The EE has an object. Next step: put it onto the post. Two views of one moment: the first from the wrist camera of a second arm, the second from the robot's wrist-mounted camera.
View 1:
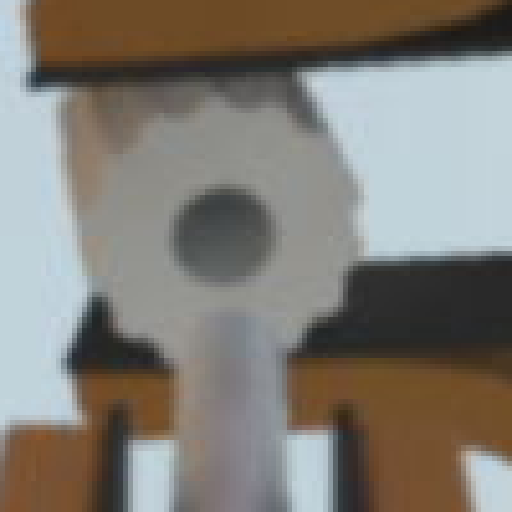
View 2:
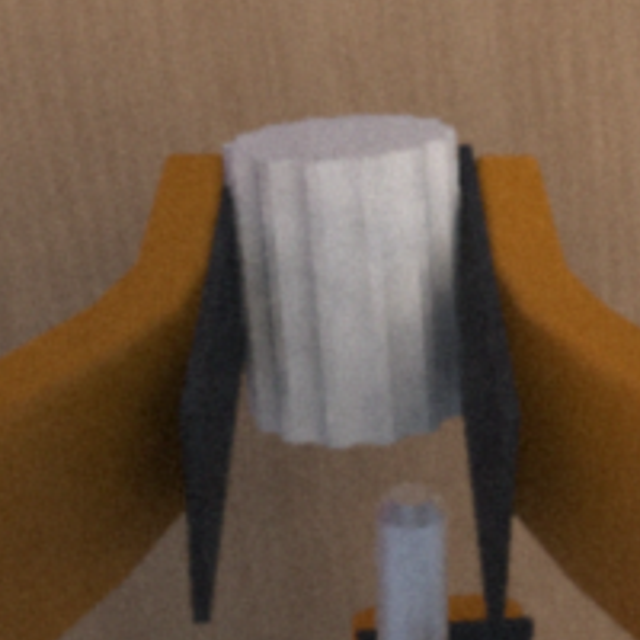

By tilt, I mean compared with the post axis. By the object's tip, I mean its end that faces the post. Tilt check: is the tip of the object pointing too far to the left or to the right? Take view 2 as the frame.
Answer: right

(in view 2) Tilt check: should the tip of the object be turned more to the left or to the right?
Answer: left

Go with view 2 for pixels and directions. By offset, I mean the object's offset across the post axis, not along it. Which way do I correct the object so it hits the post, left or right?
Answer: right

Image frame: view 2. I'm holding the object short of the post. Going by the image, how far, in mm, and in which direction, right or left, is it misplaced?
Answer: 4 mm, left

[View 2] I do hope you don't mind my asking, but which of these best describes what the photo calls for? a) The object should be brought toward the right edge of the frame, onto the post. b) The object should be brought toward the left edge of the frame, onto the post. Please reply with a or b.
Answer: a

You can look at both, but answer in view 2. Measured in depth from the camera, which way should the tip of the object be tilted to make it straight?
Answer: Away from the camera
